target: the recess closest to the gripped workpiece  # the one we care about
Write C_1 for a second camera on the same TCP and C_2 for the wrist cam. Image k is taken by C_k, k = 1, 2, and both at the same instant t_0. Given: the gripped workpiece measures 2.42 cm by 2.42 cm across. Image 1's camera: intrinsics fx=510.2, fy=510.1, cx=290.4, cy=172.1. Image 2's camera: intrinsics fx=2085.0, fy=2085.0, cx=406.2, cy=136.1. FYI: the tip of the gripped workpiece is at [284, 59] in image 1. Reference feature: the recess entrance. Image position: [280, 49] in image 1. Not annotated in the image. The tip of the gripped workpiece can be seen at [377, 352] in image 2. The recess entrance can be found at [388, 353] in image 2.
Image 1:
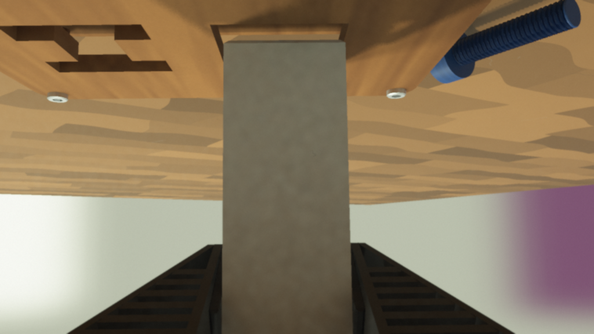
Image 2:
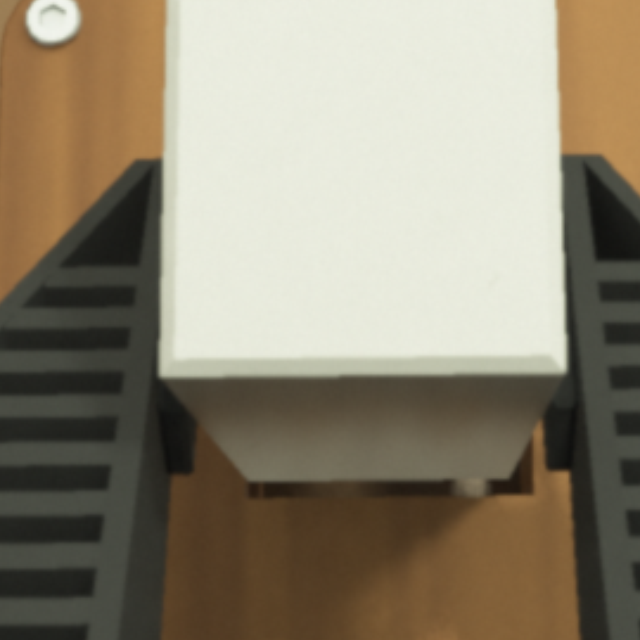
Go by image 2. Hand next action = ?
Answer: It's lined up and straight, so guide it straight in.
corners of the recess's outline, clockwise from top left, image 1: [209, 24], [349, 23], [335, 68], [226, 70]
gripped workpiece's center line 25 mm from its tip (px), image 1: [285, 170]
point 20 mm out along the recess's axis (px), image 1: [281, 137]
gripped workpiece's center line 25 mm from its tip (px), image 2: [373, 308]
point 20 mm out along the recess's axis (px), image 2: [385, 319]
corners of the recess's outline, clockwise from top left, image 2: [247, 215], [527, 212], [534, 495], [244, 498]
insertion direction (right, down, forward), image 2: [0.00, 0.25, 0.97]
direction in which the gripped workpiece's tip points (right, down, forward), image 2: [0.00, 0.25, 0.97]
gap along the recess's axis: 2.4 mm
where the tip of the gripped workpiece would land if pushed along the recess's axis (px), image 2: [378, 356]
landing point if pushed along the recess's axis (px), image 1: [284, 48]
